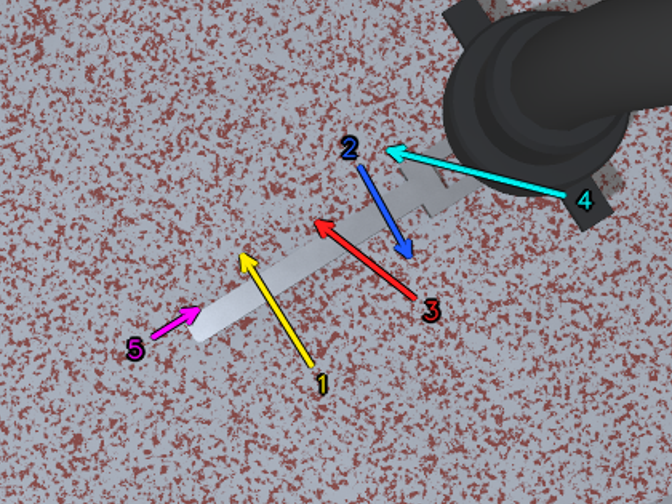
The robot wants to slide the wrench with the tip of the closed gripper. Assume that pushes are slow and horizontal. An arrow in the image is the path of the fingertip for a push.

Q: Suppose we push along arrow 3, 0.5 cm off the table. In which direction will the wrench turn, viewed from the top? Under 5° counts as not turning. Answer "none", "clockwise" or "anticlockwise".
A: none

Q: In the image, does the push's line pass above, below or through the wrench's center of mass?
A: Through it

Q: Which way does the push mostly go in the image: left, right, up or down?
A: left
